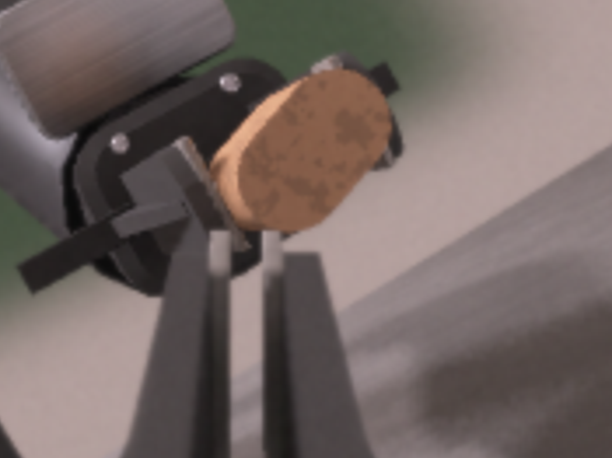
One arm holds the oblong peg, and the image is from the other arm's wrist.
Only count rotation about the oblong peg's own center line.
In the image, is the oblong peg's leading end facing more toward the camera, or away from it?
toward

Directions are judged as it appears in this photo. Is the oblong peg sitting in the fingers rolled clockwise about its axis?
no

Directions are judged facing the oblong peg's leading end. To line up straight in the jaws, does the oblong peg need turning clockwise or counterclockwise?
clockwise

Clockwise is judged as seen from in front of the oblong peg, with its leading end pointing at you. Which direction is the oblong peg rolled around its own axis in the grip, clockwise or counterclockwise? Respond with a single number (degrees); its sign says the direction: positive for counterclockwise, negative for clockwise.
20
